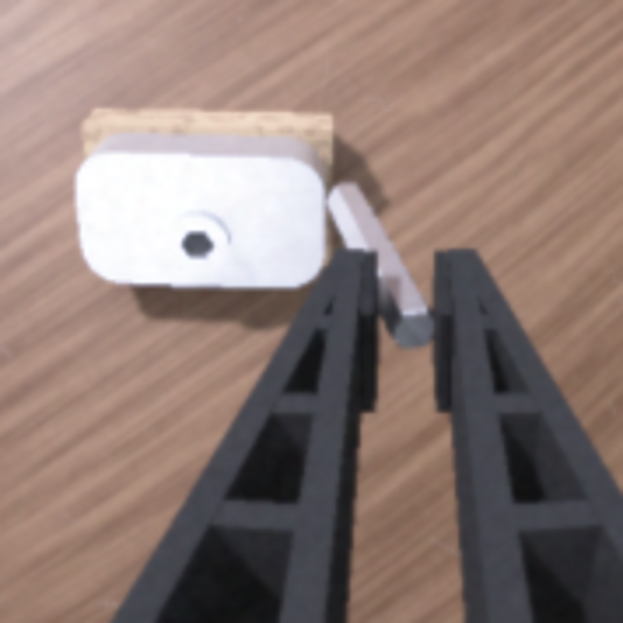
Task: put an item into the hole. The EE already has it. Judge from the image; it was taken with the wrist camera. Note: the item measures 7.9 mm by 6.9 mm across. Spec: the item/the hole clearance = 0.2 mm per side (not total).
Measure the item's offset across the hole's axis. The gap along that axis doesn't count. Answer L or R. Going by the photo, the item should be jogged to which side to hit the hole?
L

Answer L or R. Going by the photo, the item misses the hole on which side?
R

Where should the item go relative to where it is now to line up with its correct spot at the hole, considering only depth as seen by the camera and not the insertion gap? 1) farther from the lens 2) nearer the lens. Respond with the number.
1

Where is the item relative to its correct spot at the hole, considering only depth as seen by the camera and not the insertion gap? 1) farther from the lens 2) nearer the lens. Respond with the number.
2

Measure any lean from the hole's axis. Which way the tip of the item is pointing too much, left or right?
It points too much to the left.

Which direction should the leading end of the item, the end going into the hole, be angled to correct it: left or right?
right

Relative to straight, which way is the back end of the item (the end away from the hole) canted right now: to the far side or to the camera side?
Camera side

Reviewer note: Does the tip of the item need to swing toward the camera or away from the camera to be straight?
The tip needs to swing 2° toward the camera.
